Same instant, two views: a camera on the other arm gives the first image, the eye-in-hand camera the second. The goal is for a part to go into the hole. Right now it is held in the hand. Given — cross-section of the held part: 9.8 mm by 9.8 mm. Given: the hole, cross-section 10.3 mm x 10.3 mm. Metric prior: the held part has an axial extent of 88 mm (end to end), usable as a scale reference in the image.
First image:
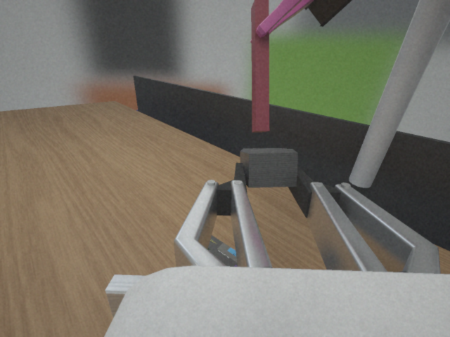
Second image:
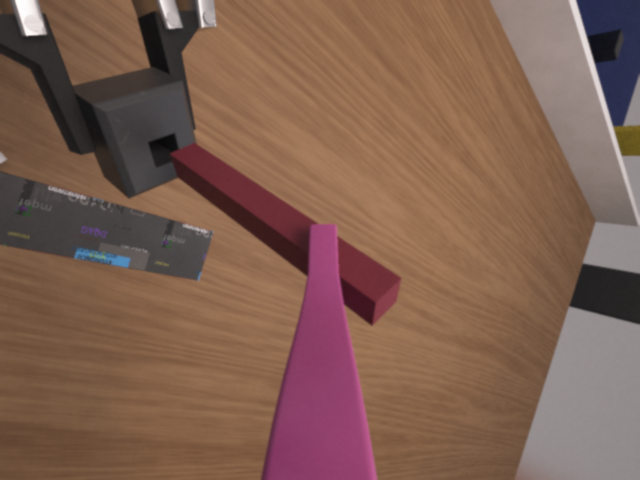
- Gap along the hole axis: 12 mm
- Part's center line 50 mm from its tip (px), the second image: (279, 226)
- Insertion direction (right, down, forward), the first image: [0.01, 0.99, 0.11]
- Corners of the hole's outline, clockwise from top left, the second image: (148, 142), (174, 133), (181, 158), (156, 168)
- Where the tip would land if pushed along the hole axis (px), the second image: (168, 148)
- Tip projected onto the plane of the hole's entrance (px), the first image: (260, 148)
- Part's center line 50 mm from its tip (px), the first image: (260, 60)
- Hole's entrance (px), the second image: (165, 150)
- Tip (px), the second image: (186, 160)
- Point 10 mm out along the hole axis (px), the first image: (262, 134)

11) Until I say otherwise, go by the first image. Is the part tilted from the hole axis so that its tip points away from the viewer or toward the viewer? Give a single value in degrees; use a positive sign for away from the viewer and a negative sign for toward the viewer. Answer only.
-3

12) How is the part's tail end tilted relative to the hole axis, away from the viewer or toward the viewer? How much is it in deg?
Away, 3 degrees
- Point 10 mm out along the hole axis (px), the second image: (179, 160)
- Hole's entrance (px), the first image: (261, 148)

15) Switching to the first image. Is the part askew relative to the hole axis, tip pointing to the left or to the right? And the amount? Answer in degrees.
Right, 1 degree
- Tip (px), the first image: (260, 131)

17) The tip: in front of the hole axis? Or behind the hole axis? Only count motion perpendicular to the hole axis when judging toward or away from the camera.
In front

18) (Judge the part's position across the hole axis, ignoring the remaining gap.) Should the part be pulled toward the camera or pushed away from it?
pushed

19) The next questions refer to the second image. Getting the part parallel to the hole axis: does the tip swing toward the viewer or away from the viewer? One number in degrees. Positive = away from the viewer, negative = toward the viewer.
2

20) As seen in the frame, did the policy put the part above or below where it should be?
Above

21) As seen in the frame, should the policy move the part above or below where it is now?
Below
